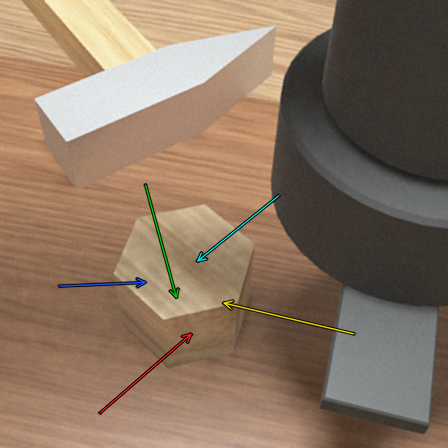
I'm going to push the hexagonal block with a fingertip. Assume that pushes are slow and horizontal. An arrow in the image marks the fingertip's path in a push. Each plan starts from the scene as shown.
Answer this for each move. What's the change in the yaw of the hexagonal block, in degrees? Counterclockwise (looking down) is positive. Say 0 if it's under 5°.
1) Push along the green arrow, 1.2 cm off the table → 24
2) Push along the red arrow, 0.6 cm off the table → 32
